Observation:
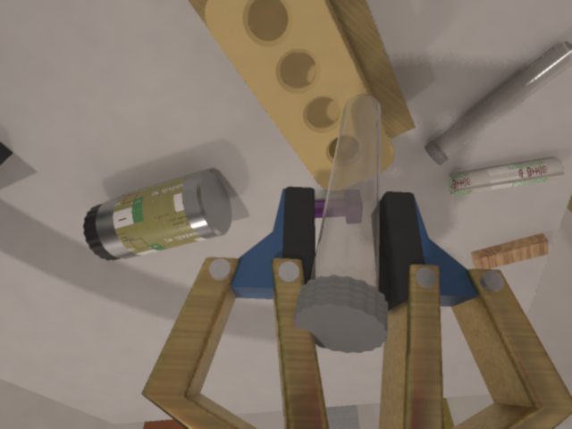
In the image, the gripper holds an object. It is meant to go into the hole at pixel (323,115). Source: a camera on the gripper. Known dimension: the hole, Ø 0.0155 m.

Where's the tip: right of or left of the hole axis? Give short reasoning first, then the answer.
Tip at [361, 111], hole at [323, 115]
Gap along the axis ≈ 18.0 mm
Pushed straight in, it lands at [355, 91]
Its miss has a component of 36.6 px right
Scale that way ≈ 2.3 px/mm
Offset = 36.6 / 2.3 = 15.9 mm
=> right

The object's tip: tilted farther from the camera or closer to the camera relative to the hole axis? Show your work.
Tip at [361, 111]
50 mm back along its center line: [353, 189]
If it were straight, that would be at [387, 194]
The difference has a component of 9.5 px closer to the camera
At about 2.56 px/mm, that's 9.5 / 2.56 = 3.7 mm
Its tail end leans asin(3.7 / 50) = 4° that way, so its tip points farther from the camera
=> farther

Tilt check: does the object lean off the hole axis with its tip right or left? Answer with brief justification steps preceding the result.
Tip at [361, 111]
50 mm back along its center line: [353, 189]
If it were straight, that would be at [387, 194]
The difference has a component of 32.2 px left
At about 3.58 px/mm, that's 32.2 / 3.58 = 9.0 mm
Its tail end leans asin(9.0 / 50) = 10° that way, so its tip points right
=> right

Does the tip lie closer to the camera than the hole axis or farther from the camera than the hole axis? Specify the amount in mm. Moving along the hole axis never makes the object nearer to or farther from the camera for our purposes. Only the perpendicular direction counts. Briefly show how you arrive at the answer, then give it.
Tip at [361, 111], hole at [323, 115]
Gap along the axis ≈ 18.0 mm
Pushed straight in, it lands at [355, 91]
Its miss has a component of 14.4 px closer to the camera
Scale that way ≈ 2.07 px/mm
Offset = 14.4 / 2.07 = 7.0 mm
=> 7.0 mm closer
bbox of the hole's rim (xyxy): [306, 99, 340, 129]
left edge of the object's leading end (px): [345, 114]
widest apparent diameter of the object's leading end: 34 px
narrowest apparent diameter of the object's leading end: 31 px
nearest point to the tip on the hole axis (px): [326, 136]
